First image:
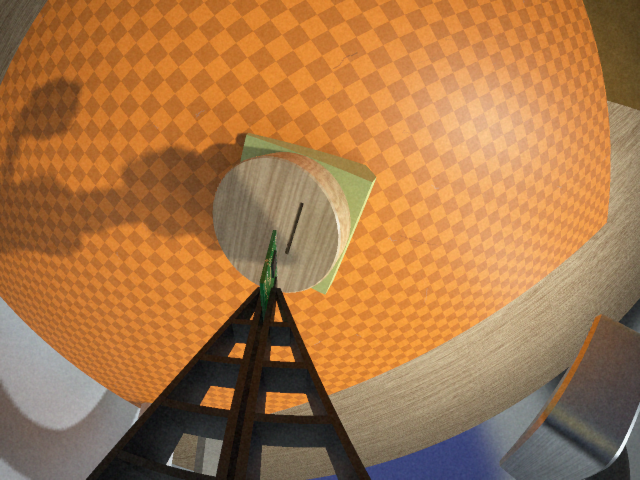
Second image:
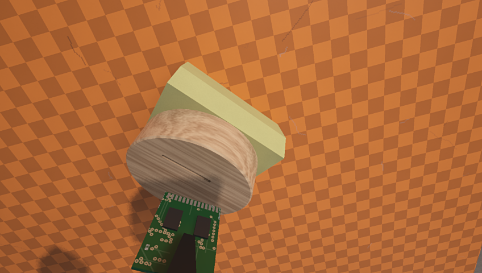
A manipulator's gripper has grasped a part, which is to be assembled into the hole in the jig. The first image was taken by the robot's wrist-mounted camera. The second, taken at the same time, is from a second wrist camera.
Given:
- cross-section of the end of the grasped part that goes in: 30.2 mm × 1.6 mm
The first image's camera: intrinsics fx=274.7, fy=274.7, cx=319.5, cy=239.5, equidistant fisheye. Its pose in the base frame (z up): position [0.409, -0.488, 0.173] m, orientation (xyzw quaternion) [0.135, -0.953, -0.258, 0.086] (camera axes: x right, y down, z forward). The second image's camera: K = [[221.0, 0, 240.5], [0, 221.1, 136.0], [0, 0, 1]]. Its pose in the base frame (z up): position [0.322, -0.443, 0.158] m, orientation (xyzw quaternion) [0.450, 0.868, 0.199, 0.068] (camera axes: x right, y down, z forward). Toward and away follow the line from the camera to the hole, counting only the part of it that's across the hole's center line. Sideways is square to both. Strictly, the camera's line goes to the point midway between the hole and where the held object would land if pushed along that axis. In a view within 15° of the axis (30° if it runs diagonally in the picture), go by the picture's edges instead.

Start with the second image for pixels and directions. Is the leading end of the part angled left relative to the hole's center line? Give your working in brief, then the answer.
Leading end at [193, 200]
10 mm back along its center line: [189, 215]
If it were straight, that would be at [186, 218]
The difference has a component of 1.3 px right
At about 2.05 px/mm, that's 1.3 / 2.05 = 0.6 mm
Its rear end leans asin(0.6 / 10) = 3° that way, so its leading end points left
So: yes
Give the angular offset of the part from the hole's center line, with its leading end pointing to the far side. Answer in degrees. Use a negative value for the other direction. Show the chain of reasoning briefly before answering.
If it were straight, the part would be seen about 65° from end-on
It's seen about 44° from end-on
Its rear end leans 65 - 44 = 21° to the near side, so its leading end points to the far side
So: 21
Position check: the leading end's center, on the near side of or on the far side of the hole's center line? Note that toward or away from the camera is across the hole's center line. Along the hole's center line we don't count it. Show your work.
The second image: leading end at [193, 200], hole at [186, 169]
The first image: leading end at [275, 257], hole at [293, 229]
Let g be the gap along the axis, d the offset away from the second image's camera, and s the offset to the right in the second image
s ≈ 9.9 mm
In the second image it looks 13.7 mm out along the axis: 0.85 g + 0.52 d - 0.02 s = 13.7
In the first image it looks 4.6 mm across the axis (down is positive): -0.74 d + 0.67 s = 4.6
Solving: g = 14.7 mm, d = 2.7 mm
So: far side
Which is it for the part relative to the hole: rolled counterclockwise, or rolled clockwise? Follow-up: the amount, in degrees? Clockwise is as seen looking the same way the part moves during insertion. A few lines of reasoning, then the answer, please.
Across its leading end, its midline runs from [165, 192] to [220, 208]
Matched to the hole, that would run from [167, 187] to [217, 213]
So it's rolled about 14° counterclockwise
So: counterclockwise, 14 degrees
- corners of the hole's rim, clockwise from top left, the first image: [299, 201], [303, 203], [288, 254], [284, 253]
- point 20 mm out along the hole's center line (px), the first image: [275, 244]
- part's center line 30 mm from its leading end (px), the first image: [267, 298]
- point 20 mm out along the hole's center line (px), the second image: [172, 201]
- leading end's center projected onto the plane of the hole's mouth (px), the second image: [202, 177]
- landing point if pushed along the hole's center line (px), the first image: [288, 245]
